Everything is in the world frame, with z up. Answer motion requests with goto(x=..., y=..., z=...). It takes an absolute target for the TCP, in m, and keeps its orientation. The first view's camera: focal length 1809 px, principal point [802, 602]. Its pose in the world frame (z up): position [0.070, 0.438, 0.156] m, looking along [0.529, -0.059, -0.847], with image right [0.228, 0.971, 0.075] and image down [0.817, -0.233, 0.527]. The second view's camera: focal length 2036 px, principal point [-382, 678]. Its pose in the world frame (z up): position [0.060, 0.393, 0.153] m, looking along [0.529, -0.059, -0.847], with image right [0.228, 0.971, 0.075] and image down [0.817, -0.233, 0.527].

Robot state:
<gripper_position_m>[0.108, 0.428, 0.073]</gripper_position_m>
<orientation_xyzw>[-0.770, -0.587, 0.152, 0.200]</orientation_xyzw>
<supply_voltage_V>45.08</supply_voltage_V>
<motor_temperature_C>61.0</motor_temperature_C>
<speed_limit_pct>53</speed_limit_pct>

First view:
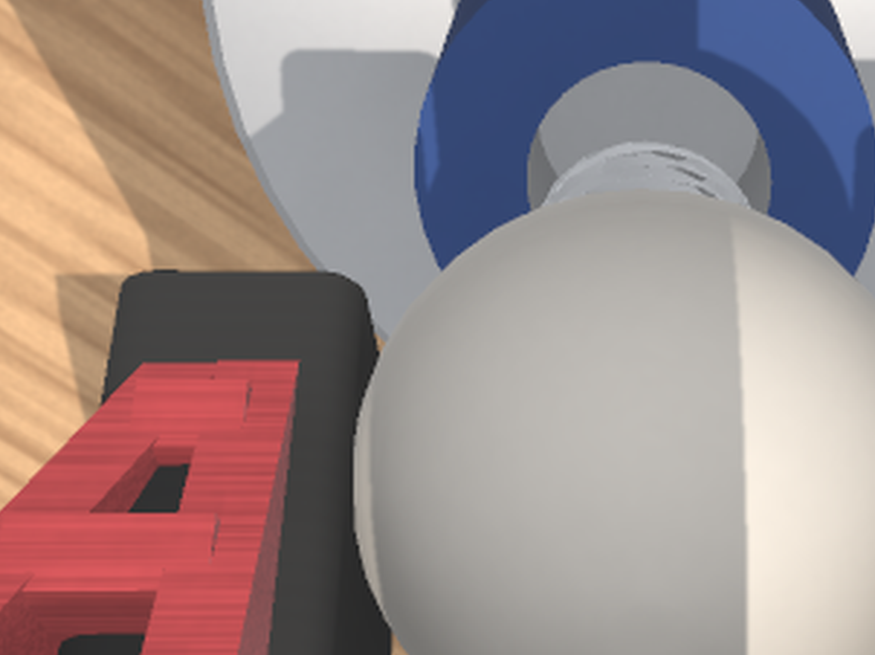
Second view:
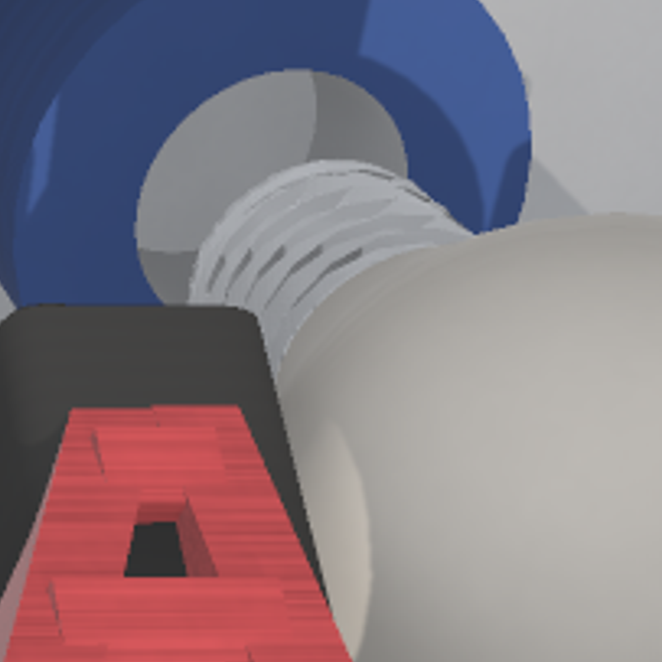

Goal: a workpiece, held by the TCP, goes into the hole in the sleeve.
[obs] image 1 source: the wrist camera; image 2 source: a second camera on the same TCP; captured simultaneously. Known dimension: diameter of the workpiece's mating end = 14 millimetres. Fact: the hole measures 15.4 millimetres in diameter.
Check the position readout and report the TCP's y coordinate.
0.428
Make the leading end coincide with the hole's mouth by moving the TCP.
goto(x=0.107, y=0.428, z=0.066)
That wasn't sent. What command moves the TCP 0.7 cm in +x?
goto(x=0.115, y=0.428, z=0.073)
